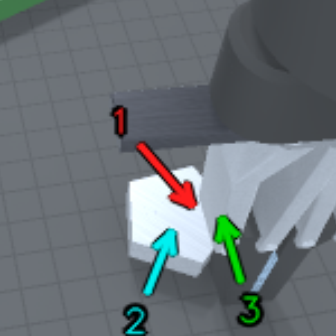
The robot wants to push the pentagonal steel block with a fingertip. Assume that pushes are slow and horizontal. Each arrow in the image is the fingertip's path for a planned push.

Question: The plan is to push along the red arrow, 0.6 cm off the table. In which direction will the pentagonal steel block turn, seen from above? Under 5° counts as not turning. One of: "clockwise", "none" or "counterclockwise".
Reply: clockwise
